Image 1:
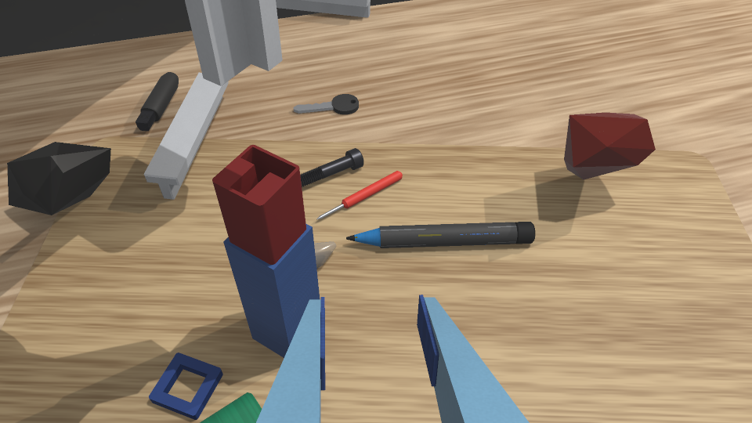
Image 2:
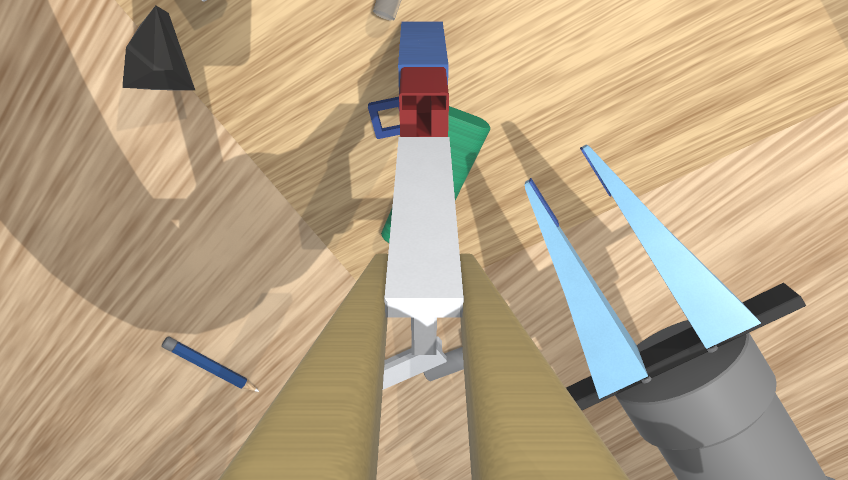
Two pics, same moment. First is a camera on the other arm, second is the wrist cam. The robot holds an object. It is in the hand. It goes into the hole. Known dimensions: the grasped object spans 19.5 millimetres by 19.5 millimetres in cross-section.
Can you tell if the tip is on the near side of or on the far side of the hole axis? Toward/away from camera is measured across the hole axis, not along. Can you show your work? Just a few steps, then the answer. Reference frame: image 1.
Image 1: tip at (235,68), hole at (256,173)
Image 2: tip at (423,159), hole at (424,116)
Let g be the gap along the axis, d the offset away from image 1's camera, and s the offset to the right in image 1
s ≈ 0.1 mm
In image 1 it looks 31.2 mm out along the axis: 0.71 g + 0.7 d = 31.2
In image 2 it looks 16.5 mm out along the axis: 0.4 g - 0.64 d - 0.66 s = 16.5
Solving: g = 43.0 mm, d = 1.0 mm
Answer: far side
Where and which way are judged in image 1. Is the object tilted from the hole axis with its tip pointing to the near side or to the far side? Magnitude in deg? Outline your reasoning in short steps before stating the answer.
Tip at (235,68)
20 mm back along its center line: (223,3)
If it were straight, that would be at (222,4)
The difference has a component of 1.0 px to the far side
At about 1.97 px/mm, that's 1.0 / 1.97 = 0.5 mm
Its tail end leans asin(0.5 / 20) = 1° that way, so its tip points to the near side
Answer: 1° to the near side
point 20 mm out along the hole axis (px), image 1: (247,130)
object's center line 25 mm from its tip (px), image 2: (423,189)
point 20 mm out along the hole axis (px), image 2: (424,135)
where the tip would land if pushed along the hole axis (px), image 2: (422,115)
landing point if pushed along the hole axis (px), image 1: (256,172)
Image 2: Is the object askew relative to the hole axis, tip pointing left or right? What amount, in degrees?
1° right
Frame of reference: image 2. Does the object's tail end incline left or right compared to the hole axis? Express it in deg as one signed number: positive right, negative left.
-1
